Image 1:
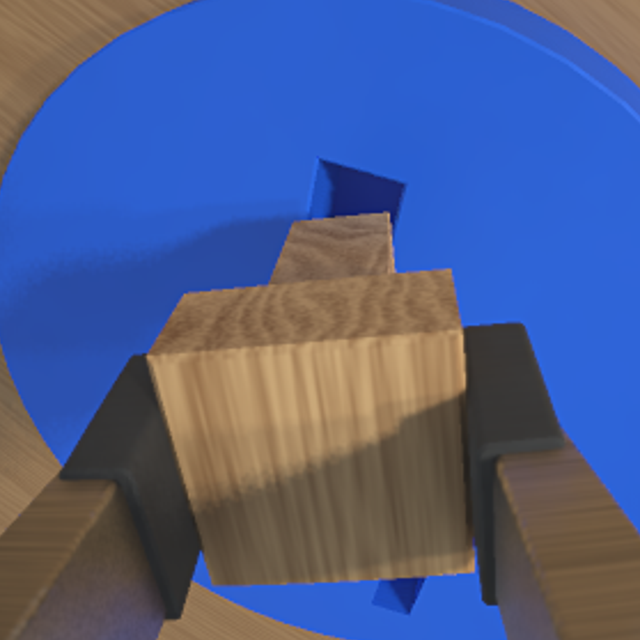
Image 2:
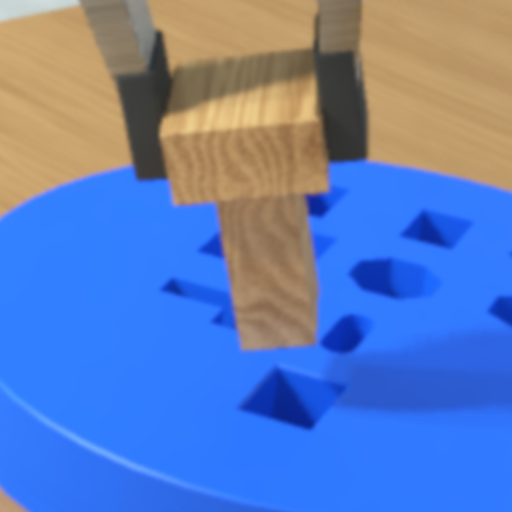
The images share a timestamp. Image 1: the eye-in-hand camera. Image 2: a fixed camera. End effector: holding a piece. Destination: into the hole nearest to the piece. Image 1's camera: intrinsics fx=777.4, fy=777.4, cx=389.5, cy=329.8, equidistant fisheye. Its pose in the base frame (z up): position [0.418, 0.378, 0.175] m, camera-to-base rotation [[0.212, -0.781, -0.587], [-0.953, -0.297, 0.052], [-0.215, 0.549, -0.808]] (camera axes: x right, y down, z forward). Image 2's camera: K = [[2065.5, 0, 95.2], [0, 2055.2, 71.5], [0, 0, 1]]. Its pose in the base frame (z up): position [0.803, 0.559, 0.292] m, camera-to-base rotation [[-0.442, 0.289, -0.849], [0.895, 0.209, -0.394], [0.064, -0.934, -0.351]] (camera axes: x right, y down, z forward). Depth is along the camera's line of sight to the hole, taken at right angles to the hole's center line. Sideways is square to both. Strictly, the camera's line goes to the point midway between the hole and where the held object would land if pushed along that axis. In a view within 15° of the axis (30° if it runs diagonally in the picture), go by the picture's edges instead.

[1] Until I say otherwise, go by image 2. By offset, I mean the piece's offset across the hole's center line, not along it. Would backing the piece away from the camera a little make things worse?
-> Yes
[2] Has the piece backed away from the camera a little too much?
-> Yes
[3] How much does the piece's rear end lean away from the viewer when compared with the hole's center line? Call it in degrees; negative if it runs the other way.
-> -8
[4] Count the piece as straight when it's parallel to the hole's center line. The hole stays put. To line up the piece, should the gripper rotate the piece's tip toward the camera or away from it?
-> Rotate the tip 8° toward the camera.
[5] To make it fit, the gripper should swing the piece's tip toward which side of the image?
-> Left
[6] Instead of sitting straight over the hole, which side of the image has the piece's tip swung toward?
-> Right
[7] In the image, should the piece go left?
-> No
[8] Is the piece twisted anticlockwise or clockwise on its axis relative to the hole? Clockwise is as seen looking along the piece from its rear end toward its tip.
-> anticlockwise
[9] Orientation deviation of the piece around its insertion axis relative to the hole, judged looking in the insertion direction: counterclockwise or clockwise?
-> counterclockwise
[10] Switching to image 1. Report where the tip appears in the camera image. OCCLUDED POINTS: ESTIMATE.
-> (349, 277)
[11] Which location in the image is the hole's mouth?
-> (348, 226)
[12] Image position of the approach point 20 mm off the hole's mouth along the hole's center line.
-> (324, 266)
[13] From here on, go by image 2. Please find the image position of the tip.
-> (281, 321)
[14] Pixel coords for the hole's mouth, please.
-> (294, 396)
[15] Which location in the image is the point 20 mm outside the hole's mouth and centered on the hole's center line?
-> (301, 330)
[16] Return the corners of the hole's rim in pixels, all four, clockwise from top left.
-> (278, 364), (347, 384), (310, 429), (239, 408)
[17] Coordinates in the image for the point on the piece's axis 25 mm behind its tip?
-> (268, 243)
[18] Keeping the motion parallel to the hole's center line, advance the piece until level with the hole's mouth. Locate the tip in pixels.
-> (274, 389)
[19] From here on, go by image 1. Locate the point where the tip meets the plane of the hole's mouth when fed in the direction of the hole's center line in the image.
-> (372, 233)
